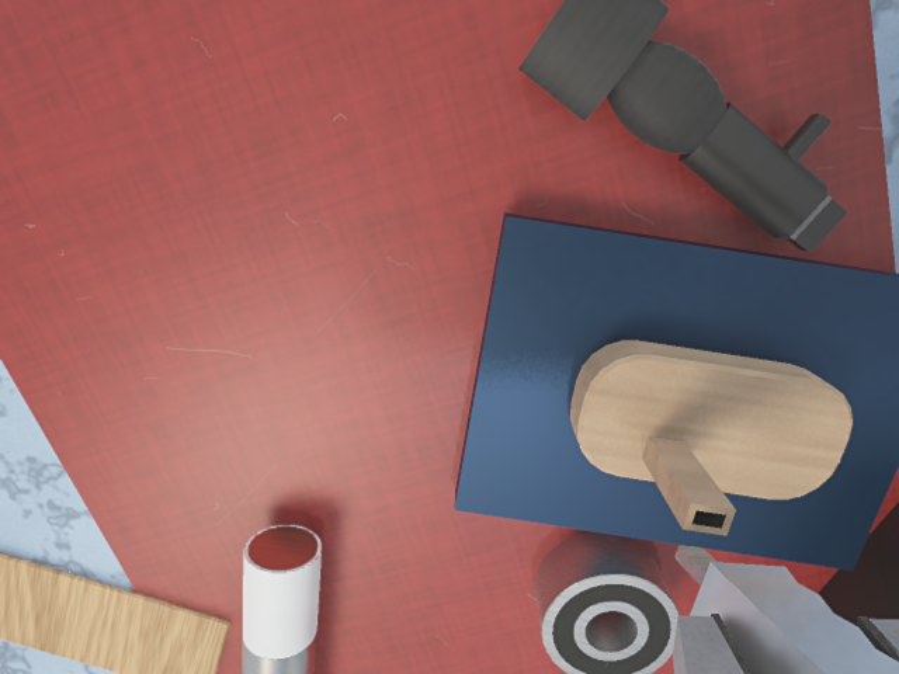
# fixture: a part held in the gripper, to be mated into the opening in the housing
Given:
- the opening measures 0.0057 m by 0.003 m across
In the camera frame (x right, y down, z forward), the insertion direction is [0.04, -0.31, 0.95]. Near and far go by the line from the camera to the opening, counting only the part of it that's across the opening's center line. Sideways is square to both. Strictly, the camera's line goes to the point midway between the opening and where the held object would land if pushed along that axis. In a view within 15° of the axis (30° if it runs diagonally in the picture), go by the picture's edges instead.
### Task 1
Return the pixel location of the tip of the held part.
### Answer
x=686, y=551
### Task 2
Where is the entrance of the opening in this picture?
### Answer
x=709, y=519
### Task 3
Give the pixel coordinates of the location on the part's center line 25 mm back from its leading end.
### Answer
x=791, y=656
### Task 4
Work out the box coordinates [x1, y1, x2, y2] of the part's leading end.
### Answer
[675, 545, 697, 556]
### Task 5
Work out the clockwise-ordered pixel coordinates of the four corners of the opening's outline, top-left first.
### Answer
x=696, y=510, x=726, y=514, x=721, y=528, x=691, y=524
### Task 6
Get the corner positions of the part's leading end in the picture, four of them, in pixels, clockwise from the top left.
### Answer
x=678, y=545, x=697, y=546, x=694, y=556, x=675, y=555
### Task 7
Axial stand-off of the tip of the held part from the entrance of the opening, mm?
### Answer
1.6 mm
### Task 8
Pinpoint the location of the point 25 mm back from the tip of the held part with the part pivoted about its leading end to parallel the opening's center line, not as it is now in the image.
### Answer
x=748, y=662
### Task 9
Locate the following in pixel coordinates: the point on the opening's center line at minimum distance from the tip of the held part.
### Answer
x=712, y=524
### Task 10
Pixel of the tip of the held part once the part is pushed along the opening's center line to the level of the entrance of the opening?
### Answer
x=683, y=545
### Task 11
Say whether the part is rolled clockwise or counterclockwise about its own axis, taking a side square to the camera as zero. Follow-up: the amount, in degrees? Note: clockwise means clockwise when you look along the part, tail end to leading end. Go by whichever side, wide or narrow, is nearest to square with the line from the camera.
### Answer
counterclockwise, 33°
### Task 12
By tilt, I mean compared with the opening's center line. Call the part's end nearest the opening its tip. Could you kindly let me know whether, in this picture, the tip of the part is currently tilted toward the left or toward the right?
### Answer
The tip is tilted toward the left.
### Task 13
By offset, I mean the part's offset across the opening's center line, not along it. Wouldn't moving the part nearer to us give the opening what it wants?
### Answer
Yes
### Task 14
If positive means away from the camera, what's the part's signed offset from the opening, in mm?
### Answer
+2.8 mm
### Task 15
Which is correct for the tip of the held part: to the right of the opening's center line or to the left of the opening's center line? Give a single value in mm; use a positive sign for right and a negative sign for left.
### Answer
-6.5
